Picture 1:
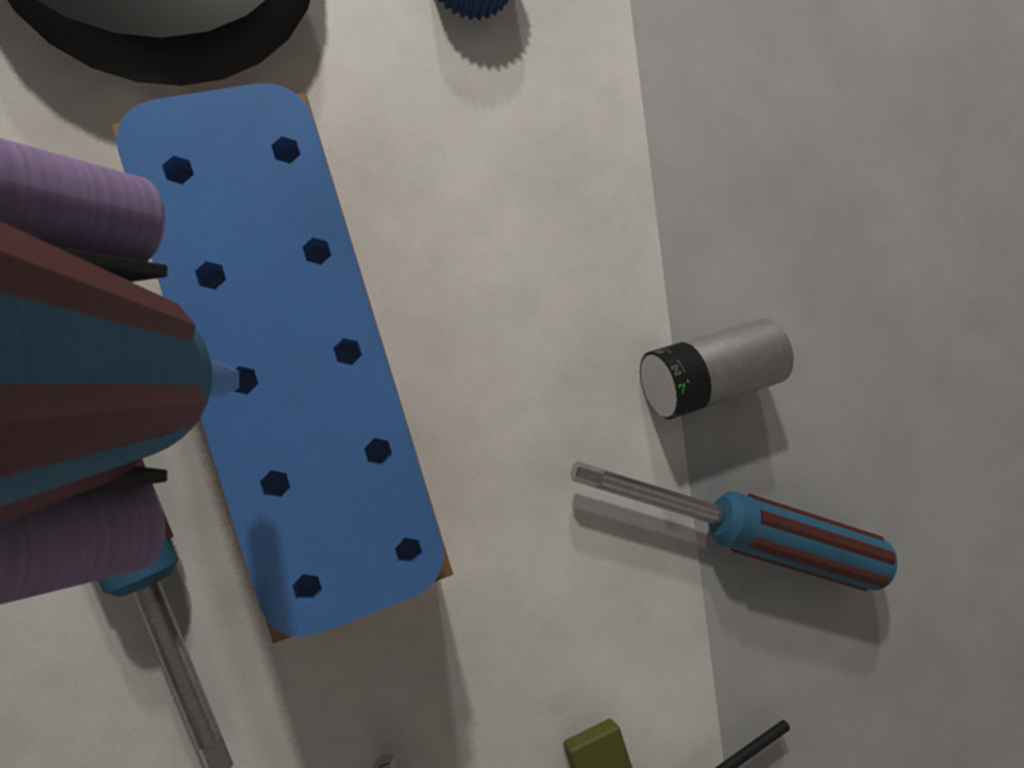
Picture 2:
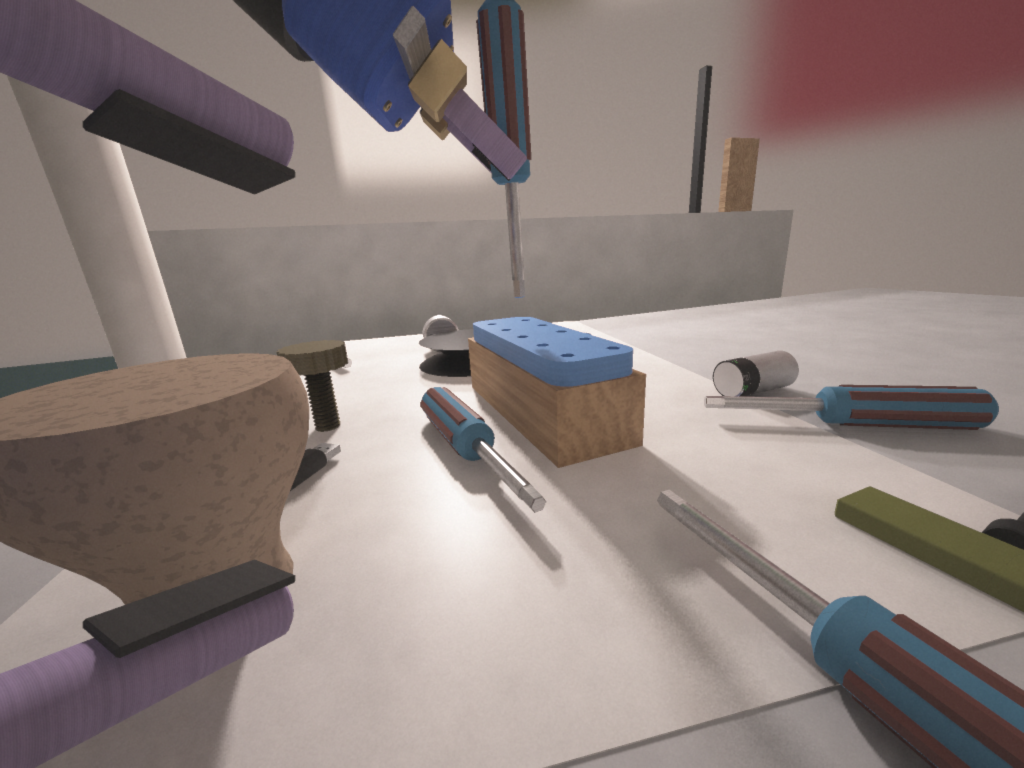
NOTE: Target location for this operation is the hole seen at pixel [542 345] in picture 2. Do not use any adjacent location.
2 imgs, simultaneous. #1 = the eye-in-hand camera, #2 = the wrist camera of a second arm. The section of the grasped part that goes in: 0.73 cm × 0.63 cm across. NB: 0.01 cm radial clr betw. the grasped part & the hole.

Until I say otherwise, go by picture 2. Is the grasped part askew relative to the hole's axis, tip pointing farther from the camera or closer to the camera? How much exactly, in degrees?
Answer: farther, 4°
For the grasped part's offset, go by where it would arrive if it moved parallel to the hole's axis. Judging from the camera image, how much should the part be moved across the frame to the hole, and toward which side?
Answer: 12.0 mm toward the right
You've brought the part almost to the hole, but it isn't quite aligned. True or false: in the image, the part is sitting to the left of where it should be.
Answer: True
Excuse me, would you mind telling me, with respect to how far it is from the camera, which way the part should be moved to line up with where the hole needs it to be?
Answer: Nearer the camera
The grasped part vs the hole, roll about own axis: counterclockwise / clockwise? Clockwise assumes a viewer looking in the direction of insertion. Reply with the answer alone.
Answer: clockwise
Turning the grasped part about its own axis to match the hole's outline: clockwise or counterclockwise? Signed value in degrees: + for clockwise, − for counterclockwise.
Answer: -17
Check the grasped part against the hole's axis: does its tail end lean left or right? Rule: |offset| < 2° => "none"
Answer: none
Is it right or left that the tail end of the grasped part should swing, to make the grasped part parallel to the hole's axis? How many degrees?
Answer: right, 1°
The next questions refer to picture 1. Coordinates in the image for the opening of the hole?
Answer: [275, 484]
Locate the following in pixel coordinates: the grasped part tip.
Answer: [223, 379]
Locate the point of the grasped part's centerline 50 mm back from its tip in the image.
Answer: [154, 377]
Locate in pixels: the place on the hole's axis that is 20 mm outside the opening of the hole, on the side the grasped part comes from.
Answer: [267, 492]
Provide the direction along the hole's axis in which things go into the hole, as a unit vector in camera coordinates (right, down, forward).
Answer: [-0.26, 0.06, 0.96]
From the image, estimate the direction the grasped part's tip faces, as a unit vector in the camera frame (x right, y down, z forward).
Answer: [-0.23, 0.00, 0.97]
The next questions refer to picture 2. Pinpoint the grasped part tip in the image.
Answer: [519, 296]
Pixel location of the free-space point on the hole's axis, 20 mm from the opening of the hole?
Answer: [541, 308]
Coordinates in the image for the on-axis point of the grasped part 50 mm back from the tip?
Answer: [513, 204]
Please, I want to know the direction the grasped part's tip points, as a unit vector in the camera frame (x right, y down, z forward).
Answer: [0.08, 0.93, 0.37]
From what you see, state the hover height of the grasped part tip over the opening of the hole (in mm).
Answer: 24.2 mm
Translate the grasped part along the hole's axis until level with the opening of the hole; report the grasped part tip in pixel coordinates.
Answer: [521, 337]
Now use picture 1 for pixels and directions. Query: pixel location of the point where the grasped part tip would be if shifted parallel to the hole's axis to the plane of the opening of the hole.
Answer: [239, 386]
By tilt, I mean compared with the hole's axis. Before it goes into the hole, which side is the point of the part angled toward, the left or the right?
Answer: It's angled toward the right.
